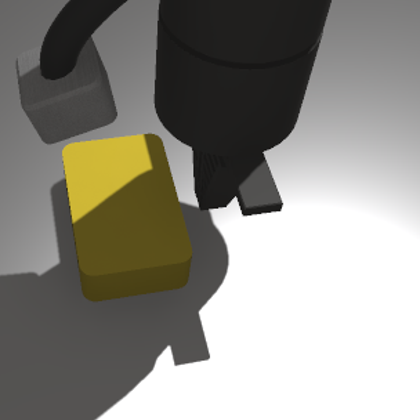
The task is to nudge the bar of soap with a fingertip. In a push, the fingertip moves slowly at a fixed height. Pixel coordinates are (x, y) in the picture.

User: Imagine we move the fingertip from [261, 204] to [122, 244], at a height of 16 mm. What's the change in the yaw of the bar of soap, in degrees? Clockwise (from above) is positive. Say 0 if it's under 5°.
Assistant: 31
